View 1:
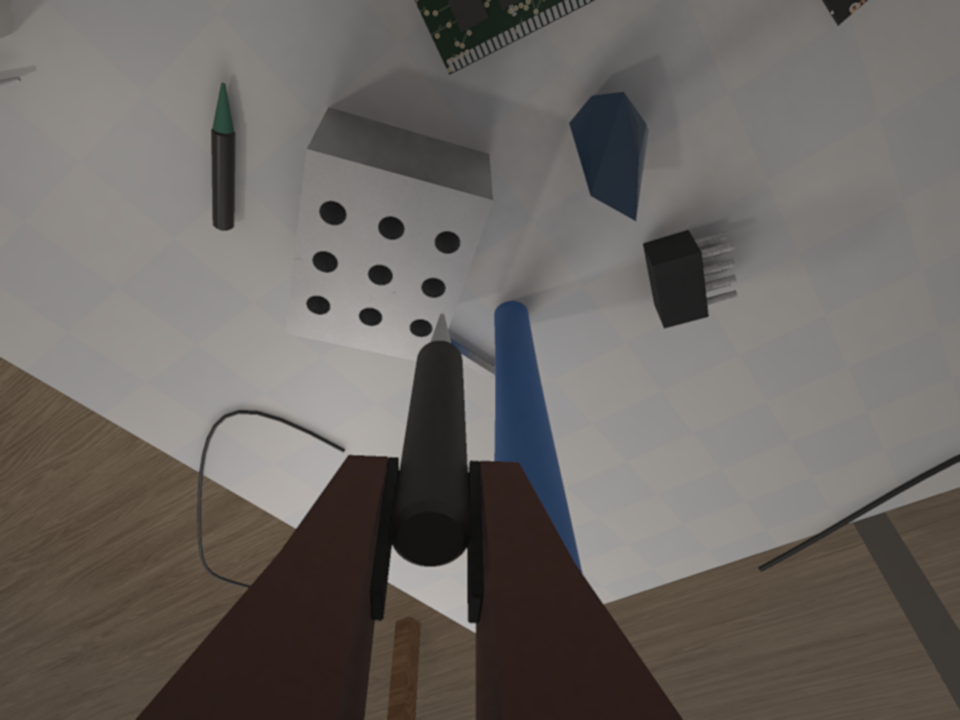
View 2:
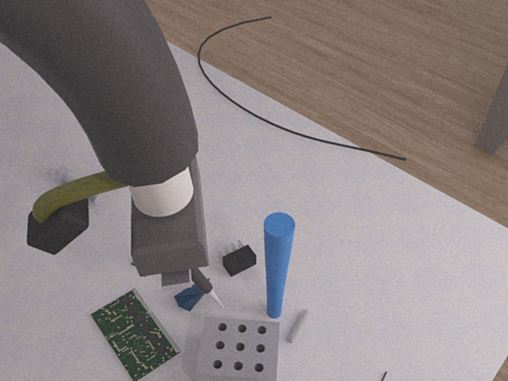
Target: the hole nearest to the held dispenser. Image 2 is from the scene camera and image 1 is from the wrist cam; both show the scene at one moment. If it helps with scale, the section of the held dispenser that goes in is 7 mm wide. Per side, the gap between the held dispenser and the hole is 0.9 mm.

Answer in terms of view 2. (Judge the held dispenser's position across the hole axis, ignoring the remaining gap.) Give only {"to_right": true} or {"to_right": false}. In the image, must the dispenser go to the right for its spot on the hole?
{"to_right": false}

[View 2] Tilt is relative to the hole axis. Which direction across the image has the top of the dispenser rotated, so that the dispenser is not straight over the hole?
Left

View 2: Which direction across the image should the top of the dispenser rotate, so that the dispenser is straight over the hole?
Right
